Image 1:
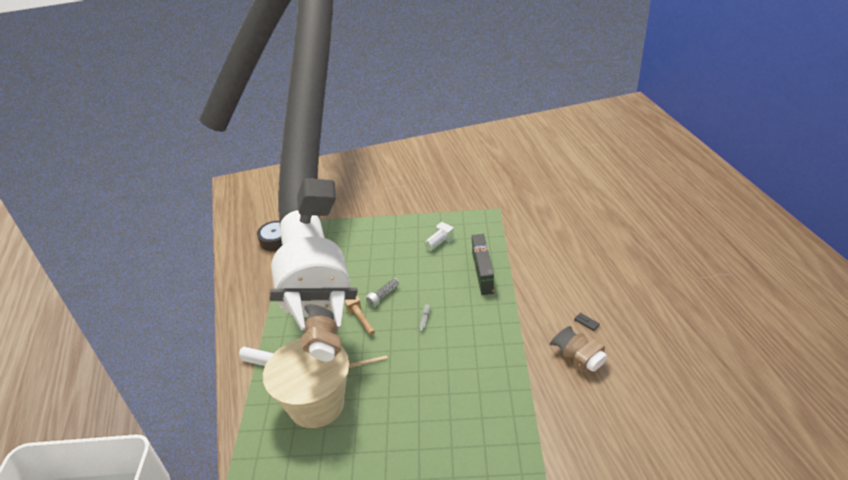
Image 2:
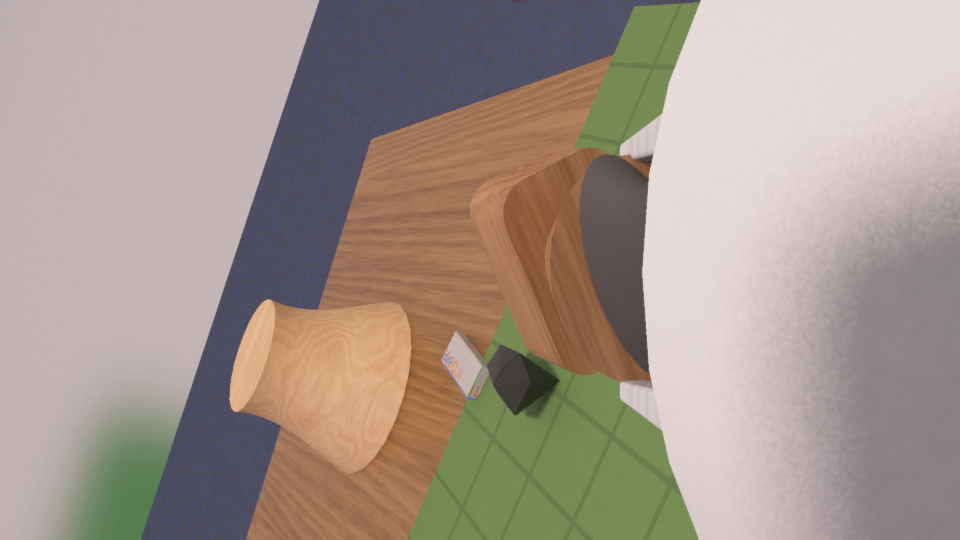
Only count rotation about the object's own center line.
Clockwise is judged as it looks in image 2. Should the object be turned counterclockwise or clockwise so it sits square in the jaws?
clockwise
